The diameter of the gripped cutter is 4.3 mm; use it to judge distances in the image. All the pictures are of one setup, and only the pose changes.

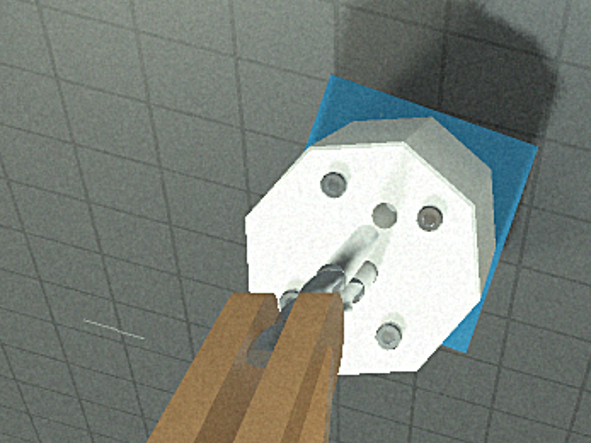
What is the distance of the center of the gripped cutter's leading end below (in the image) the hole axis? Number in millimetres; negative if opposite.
0.0
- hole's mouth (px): [384, 215]

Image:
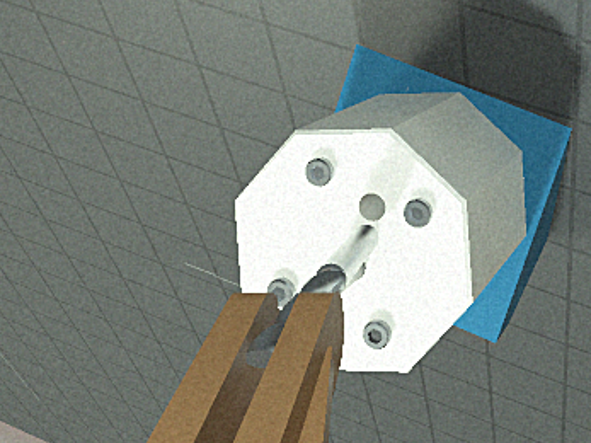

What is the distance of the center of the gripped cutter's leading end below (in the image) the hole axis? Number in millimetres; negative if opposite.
4.0
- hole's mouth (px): [372, 207]

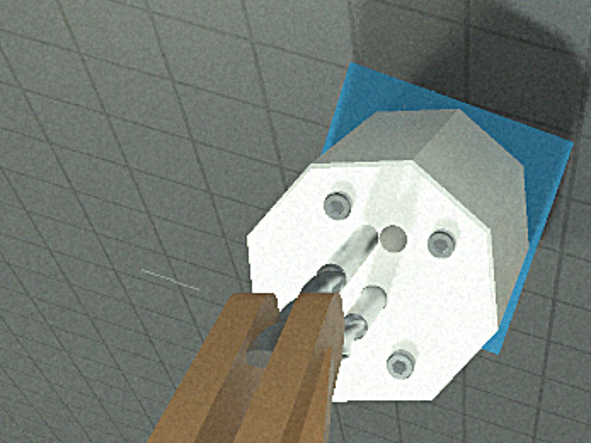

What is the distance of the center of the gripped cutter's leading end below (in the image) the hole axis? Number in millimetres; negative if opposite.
-0.7
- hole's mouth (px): [393, 239]

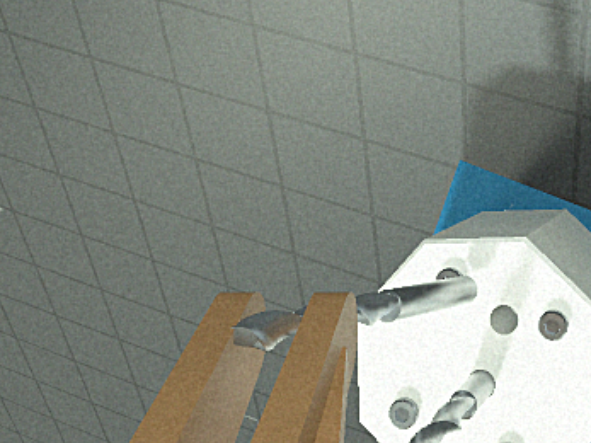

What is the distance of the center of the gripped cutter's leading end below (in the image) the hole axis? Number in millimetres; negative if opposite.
-5.0
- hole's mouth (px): [503, 319]

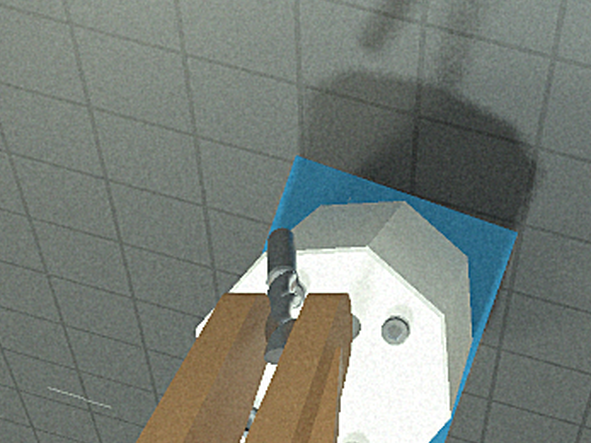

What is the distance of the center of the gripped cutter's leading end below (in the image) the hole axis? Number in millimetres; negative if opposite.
-14.7
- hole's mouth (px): [346, 327]
